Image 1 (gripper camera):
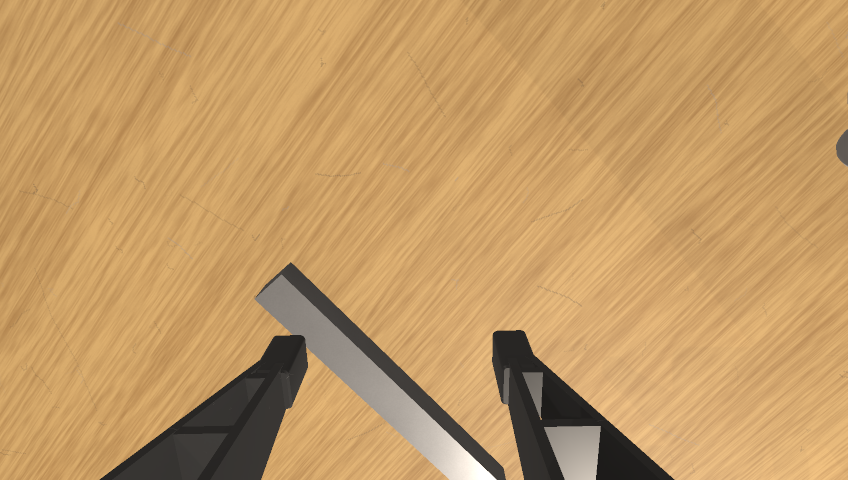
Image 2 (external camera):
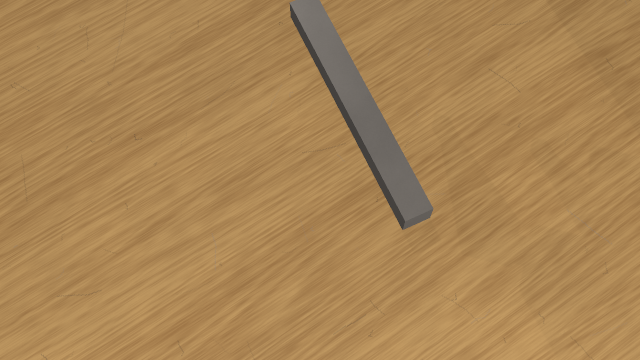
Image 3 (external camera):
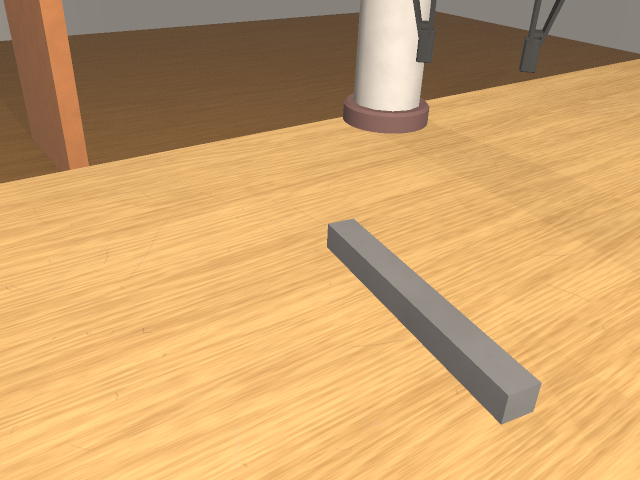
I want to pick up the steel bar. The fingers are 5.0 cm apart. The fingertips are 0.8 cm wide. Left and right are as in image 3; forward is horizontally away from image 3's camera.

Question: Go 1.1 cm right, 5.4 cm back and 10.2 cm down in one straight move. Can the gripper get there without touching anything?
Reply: Yes
